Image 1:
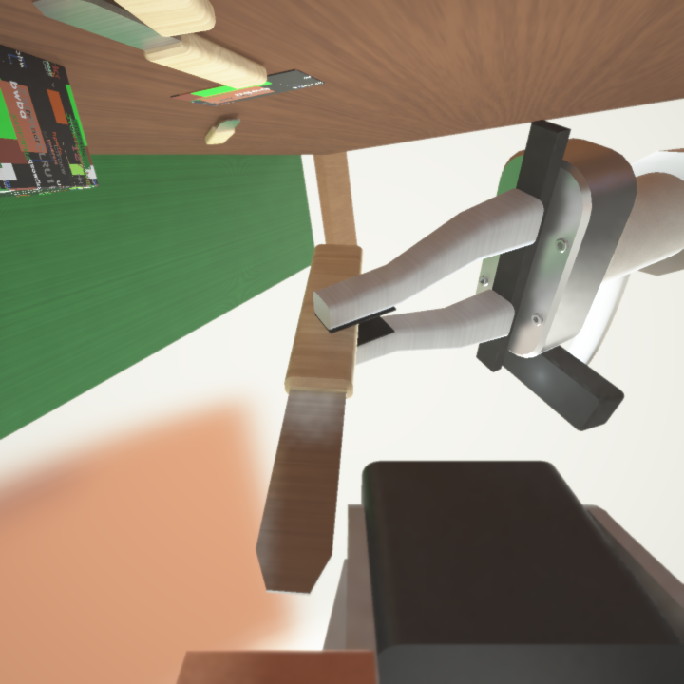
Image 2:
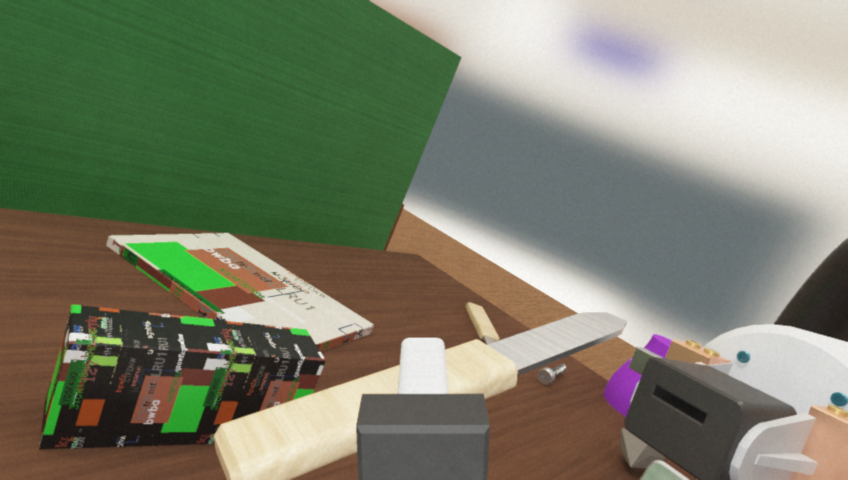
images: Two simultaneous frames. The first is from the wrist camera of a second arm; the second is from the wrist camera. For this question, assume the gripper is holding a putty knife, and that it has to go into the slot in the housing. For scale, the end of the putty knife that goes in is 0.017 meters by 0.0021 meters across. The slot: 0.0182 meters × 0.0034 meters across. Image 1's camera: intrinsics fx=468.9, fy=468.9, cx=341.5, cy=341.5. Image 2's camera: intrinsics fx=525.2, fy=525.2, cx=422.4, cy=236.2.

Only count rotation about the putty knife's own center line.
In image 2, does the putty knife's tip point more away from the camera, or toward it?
away
